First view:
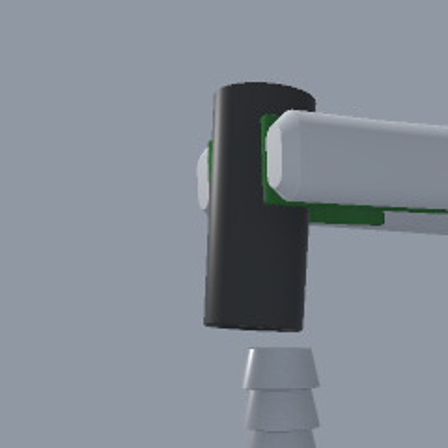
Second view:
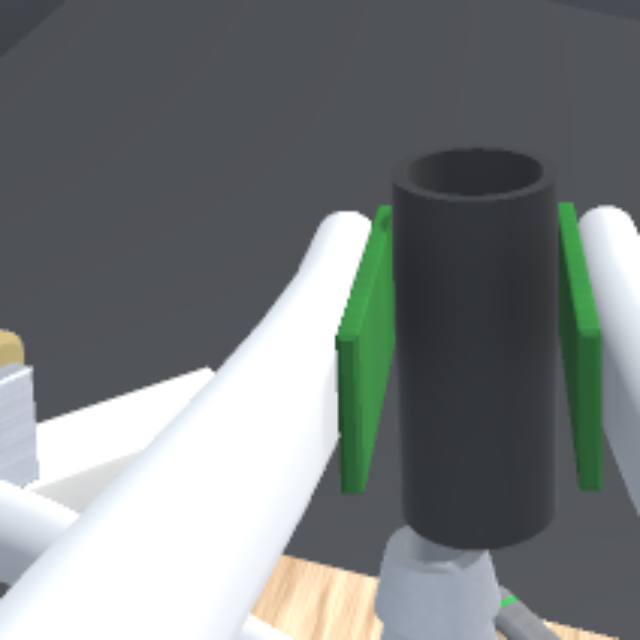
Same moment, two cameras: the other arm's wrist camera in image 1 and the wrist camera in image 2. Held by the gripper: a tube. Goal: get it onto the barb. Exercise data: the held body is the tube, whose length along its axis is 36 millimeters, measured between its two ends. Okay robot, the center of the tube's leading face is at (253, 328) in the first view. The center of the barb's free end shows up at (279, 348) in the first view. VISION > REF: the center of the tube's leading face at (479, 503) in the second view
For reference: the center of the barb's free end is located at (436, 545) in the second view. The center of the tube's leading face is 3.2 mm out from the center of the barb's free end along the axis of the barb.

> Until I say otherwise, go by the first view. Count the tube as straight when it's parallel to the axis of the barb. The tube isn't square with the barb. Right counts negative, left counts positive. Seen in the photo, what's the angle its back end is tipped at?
-4°
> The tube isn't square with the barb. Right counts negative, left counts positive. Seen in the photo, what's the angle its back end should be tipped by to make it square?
4°
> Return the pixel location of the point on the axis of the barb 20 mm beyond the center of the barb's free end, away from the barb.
(278, 221)
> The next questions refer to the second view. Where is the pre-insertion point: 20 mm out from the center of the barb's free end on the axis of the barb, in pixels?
(432, 360)
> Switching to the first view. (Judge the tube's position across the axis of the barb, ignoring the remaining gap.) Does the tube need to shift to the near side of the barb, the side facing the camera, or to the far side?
near
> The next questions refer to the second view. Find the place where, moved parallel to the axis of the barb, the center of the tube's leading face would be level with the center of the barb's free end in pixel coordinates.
(479, 532)
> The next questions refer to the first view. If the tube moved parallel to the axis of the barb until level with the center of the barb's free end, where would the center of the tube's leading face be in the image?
(253, 348)
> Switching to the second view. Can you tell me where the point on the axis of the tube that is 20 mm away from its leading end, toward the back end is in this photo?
(476, 326)
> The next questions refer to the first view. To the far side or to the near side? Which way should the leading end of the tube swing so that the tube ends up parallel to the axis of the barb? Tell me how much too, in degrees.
2 deg to the far side
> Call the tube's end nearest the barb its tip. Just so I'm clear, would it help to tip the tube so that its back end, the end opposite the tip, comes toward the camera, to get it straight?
Yes
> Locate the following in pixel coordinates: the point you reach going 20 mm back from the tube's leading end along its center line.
(259, 204)
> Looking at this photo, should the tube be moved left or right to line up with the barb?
It should be moved right.
